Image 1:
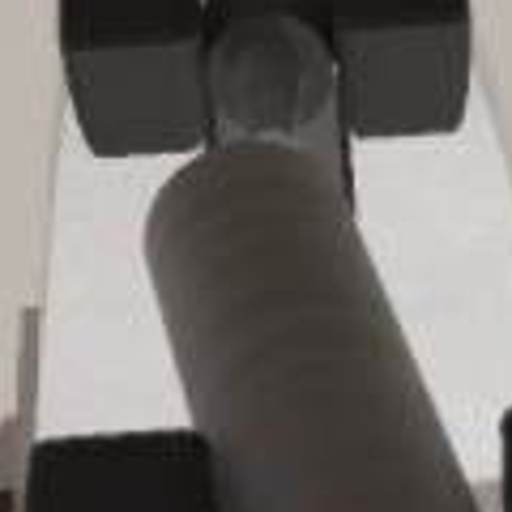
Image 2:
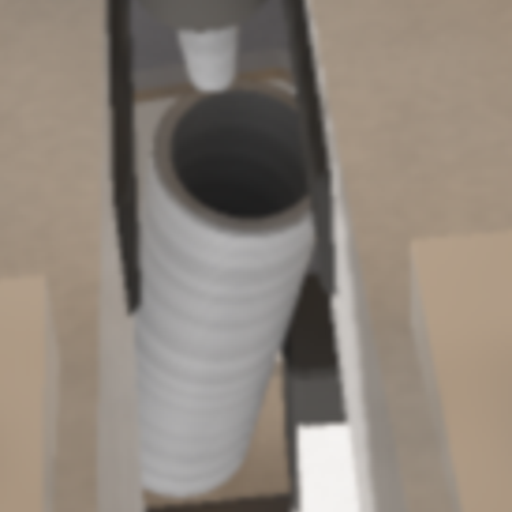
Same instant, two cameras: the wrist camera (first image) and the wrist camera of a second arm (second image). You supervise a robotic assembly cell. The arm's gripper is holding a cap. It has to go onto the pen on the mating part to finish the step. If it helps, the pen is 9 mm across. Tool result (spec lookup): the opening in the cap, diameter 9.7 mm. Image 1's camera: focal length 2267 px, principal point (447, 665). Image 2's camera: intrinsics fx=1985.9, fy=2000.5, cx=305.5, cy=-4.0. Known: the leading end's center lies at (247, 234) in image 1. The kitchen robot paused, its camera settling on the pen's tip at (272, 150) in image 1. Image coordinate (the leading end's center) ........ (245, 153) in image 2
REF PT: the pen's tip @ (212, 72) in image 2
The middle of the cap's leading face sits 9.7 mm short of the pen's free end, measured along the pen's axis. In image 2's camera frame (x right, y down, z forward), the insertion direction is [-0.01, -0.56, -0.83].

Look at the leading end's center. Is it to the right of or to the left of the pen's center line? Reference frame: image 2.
Right
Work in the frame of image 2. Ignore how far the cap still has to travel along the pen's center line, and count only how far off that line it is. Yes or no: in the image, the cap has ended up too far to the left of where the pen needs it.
No
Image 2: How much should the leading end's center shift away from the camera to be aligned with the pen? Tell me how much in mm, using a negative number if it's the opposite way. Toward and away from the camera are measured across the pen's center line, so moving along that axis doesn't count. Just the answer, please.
+0.2
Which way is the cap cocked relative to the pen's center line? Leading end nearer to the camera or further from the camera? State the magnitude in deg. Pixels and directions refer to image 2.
Further, 1 degree
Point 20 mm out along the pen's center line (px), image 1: (278, 323)
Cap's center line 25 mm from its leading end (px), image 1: (336, 484)
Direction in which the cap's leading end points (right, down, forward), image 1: [-0.24, -0.63, 0.74]
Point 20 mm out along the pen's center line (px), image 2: (226, 228)
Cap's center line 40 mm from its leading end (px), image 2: (180, 415)
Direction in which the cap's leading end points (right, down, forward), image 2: [0.15, -0.58, -0.80]
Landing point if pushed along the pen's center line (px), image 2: (239, 72)
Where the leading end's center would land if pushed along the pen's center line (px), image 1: (245, 155)
